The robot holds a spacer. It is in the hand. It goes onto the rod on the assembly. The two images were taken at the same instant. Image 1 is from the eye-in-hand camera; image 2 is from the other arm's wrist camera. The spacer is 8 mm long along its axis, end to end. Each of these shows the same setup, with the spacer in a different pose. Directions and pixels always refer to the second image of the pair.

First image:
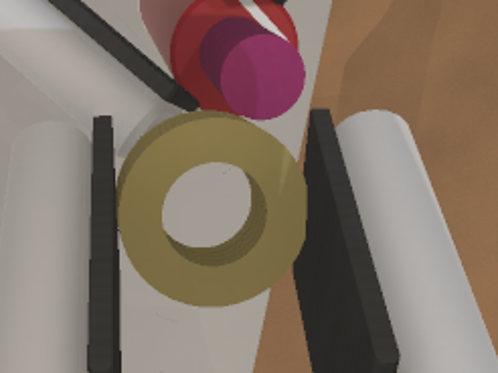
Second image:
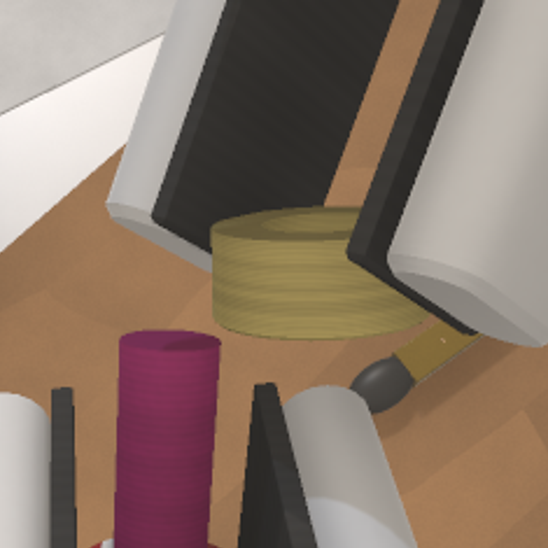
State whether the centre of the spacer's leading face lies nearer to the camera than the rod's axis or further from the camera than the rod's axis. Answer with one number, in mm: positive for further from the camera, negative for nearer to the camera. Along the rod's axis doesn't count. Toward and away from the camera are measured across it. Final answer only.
5.0
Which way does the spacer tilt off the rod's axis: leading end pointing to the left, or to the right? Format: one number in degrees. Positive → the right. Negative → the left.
4
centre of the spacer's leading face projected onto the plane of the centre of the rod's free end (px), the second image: (318, 334)
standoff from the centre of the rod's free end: 1.6 mm

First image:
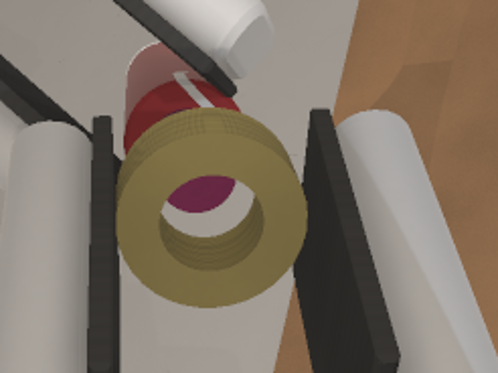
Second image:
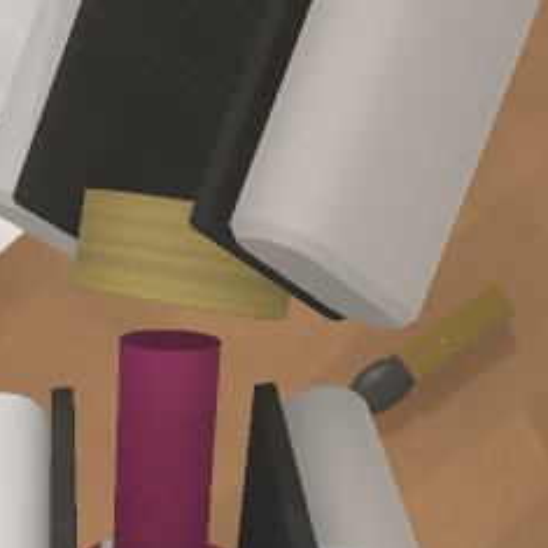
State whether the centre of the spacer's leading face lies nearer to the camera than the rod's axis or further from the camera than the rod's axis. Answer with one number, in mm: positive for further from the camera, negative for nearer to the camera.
1.6
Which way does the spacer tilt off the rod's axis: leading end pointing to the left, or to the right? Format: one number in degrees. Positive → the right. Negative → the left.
-7
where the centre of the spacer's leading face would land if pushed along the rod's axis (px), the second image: (176, 336)
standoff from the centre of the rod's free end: 2.7 mm

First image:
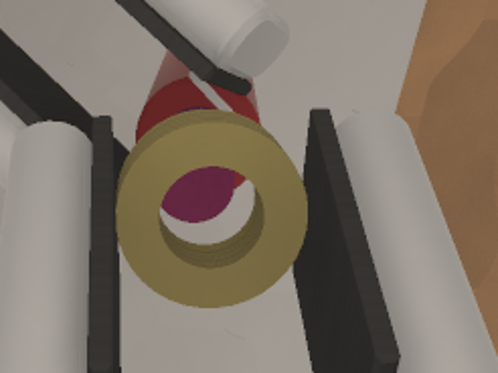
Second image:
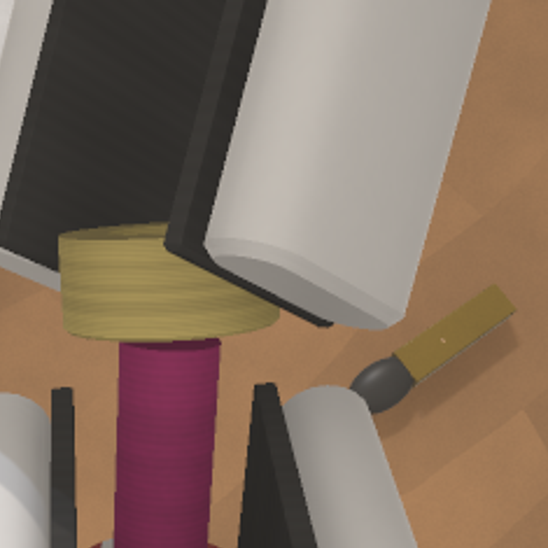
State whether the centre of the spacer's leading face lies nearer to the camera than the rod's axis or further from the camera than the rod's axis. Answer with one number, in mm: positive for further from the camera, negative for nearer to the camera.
1.8
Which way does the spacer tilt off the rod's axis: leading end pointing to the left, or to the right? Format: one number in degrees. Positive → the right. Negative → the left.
4
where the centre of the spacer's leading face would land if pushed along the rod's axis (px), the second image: (170, 335)
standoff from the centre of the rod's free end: 0.9 mm

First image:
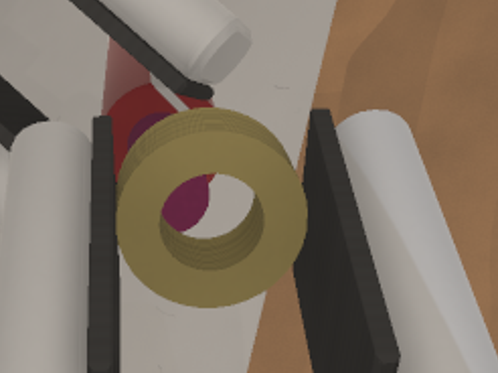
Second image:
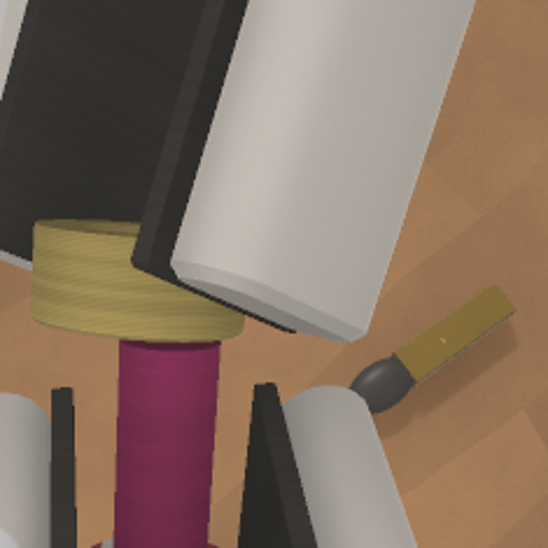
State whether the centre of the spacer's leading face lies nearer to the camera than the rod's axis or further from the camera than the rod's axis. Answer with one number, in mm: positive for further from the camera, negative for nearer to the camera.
2.3
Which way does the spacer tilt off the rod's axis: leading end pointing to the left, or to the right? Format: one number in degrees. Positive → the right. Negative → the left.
-3
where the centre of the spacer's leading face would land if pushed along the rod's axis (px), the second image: (135, 333)
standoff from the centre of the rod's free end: 0.8 mm

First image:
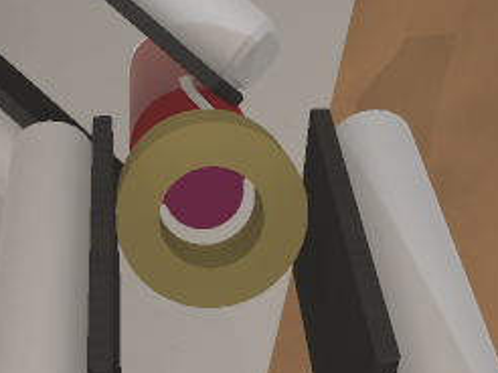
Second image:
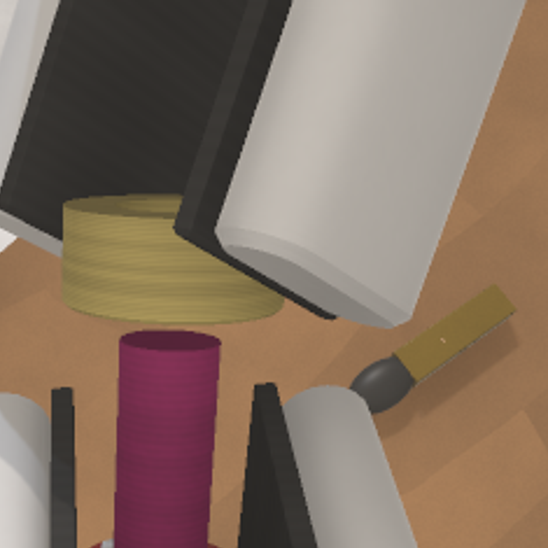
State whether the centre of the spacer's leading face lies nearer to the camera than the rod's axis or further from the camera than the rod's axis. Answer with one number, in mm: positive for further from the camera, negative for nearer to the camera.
0.0
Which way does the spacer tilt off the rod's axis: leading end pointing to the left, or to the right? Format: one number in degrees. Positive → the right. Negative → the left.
0
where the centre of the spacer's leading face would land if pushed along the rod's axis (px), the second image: (170, 339)
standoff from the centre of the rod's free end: 2.9 mm
